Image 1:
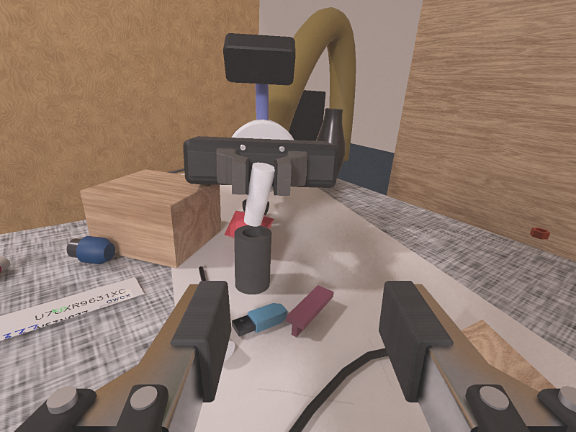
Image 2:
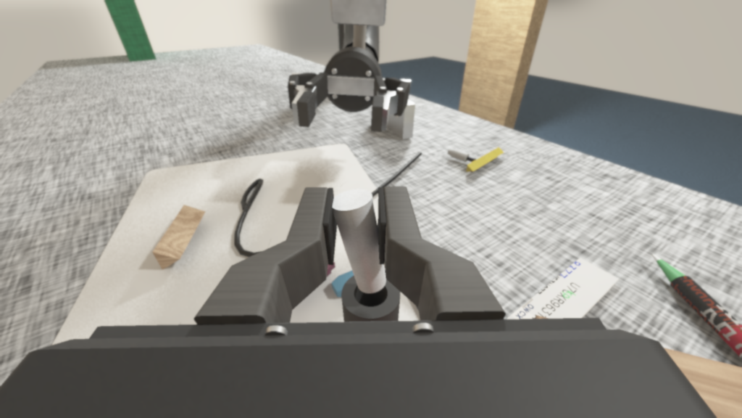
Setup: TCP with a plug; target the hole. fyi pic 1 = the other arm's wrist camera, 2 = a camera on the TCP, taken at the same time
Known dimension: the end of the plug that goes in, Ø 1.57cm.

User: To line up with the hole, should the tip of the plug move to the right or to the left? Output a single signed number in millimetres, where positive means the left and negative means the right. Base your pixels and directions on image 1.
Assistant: 0
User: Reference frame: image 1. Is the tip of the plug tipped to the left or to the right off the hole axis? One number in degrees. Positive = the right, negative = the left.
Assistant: -10
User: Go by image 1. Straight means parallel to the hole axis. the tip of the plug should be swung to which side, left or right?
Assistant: right
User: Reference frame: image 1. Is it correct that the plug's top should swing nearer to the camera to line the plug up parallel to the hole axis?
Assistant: No
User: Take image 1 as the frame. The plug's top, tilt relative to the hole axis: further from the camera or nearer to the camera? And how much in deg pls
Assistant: 5° nearer
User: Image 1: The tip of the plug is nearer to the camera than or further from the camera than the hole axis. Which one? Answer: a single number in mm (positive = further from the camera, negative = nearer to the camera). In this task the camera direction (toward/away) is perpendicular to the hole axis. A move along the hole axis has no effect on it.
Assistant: 1
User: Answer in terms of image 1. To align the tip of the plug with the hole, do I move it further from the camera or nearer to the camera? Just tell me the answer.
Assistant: Nearer
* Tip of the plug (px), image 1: x=252, y=221
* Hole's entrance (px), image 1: x=253, y=232
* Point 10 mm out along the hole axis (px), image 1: x=253, y=220
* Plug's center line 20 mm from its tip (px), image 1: x=257, y=198
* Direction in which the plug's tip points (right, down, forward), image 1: [-0.23, 0.87, 0.44]
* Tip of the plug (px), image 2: x=371, y=282
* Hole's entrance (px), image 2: x=370, y=292
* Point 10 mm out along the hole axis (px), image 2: x=370, y=278
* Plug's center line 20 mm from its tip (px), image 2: x=363, y=248
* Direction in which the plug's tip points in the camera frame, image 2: [0.18, 0.85, 0.50]
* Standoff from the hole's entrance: 9 mm
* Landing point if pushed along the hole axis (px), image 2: x=371, y=294
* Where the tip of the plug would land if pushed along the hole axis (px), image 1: x=252, y=232
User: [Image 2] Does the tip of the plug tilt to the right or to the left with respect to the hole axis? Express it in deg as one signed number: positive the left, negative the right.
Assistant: -10
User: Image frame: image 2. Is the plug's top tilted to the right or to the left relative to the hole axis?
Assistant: Left
